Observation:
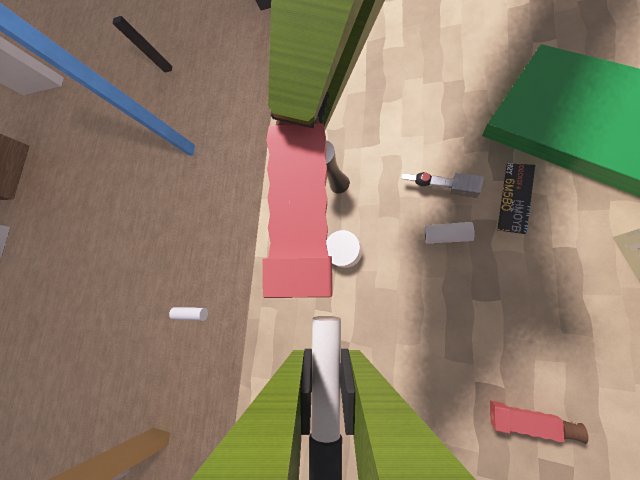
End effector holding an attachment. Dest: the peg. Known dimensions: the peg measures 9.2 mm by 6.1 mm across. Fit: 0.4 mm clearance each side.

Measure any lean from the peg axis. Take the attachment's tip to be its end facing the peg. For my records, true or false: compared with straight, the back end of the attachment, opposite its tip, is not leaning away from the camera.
False
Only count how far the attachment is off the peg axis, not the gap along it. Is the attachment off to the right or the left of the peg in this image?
The left
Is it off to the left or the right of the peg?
left
